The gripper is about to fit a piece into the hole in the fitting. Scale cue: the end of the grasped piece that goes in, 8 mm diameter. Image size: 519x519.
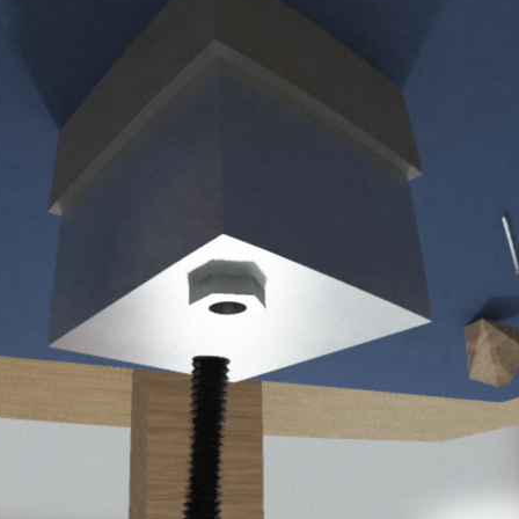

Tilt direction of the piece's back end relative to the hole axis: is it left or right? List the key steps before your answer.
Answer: Tip at [211, 358]
20 mm back along its center line: [205, 461]
If it were straight, that would be at [211, 460]
The difference has a component of 6.4 px left
At about 5.28 px/mm, that's 6.4 / 5.28 = 1.2 mm
Its back end leans asin(1.2 / 20) = 3° that way, so its tip points right
=> Left
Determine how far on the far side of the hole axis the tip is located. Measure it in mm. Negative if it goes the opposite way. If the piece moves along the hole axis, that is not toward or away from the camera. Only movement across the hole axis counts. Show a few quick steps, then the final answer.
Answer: Tip at [211, 358], hole at [227, 308]
Gap along the axis ≈ 11.7 mm
Pushed straight in, it lands at [210, 302]
Its miss has a component of 5.8 px closer to the camera
Scale that way ≈ 1.81 px/mm
Offset = 5.8 / 1.81 = 3.2 mm
=> -3.2
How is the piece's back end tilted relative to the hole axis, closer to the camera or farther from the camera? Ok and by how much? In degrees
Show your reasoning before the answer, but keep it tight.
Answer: Tip at [211, 358]
20 mm back along its center line: [205, 461]
If it were straight, that would be at [211, 460]
The difference has a component of 1.2 px farther from the camera
At about 0.55 px/mm, that's 1.2 / 0.55 = 2.2 mm
Its back end leans asin(2.2 / 20) = 6° that way, so its tip points closer to the camera
=> Farther, 6°
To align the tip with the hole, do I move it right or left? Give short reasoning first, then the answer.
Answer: Tip at [211, 358], hole at [227, 308]
Gap along the axis ≈ 11.7 mm
Pushed straight in, it lands at [210, 302]
Its miss has a component of 16.7 px left
Scale that way ≈ 4.89 px/mm
Offset = 16.7 / 4.89 = 3.4 mm
=> Right
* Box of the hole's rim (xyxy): [207, 300, 247, 315]
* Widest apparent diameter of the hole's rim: 40 px
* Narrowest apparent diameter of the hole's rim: 15 px
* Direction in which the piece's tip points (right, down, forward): [0.06, -0.99, 0.15]
